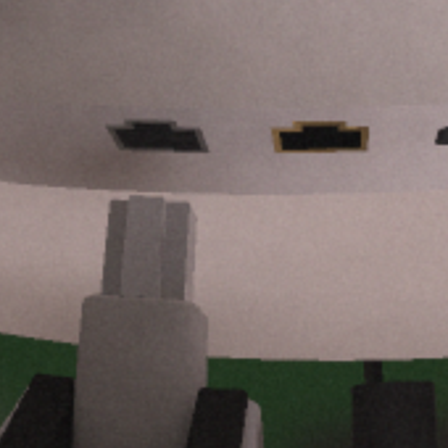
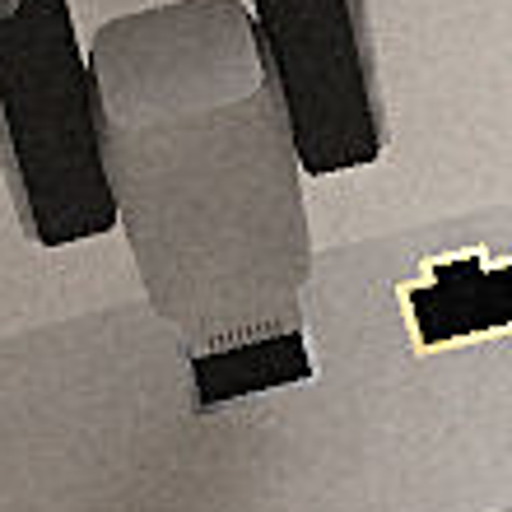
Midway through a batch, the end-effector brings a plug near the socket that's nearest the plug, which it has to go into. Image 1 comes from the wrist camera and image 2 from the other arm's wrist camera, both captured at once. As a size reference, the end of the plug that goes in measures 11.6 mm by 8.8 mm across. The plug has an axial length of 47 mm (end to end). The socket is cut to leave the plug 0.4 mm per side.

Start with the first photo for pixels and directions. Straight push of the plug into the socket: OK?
Yes. It's lined up and straight, so slide it straight in.
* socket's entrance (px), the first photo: (158, 139)
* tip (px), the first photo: (154, 207)
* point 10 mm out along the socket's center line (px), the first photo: (152, 200)
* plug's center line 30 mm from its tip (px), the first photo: (141, 411)
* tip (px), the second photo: (240, 317)
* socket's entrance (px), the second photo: (249, 362)
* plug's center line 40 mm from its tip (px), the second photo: (186, 103)
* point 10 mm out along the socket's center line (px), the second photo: (238, 320)
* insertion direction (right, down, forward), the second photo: [-0.02, 0.28, 0.96]
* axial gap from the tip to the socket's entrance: 0.011 m
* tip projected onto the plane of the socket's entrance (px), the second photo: (252, 363)
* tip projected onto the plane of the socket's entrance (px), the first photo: (160, 140)
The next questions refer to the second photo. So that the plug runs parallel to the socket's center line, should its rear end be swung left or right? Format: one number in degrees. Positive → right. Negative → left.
-0.1
